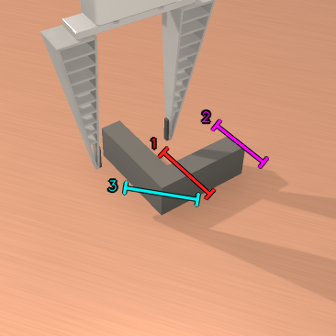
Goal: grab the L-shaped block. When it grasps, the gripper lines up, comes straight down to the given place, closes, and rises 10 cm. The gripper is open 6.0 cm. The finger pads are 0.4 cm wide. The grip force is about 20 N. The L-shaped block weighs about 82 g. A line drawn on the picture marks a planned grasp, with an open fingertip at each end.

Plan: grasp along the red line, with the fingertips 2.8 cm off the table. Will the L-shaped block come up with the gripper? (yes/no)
yes
